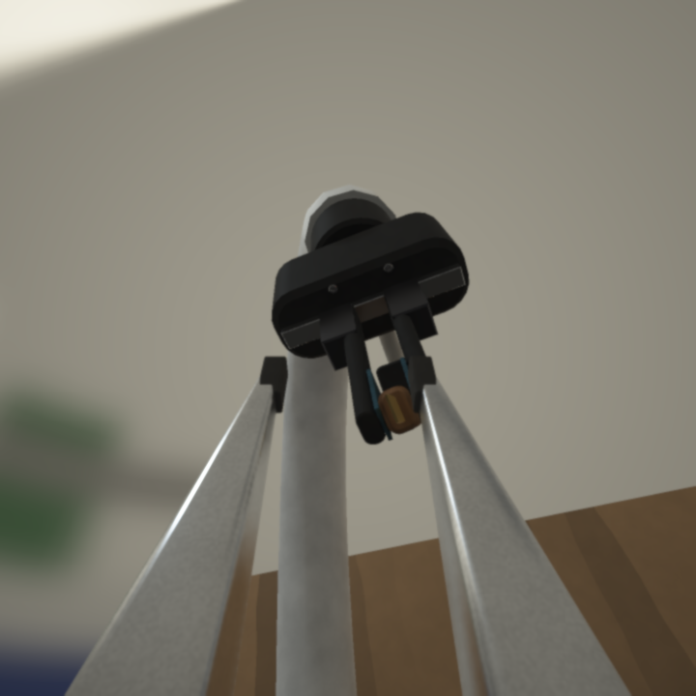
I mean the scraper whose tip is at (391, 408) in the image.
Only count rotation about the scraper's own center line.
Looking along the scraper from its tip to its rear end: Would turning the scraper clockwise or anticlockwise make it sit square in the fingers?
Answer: clockwise
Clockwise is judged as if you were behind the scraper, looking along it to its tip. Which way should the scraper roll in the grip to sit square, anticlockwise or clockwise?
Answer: anticlockwise
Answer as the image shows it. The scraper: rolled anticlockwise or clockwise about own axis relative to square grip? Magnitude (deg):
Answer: anticlockwise, 4°
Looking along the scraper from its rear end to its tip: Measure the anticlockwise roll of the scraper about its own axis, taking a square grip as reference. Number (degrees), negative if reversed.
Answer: -4
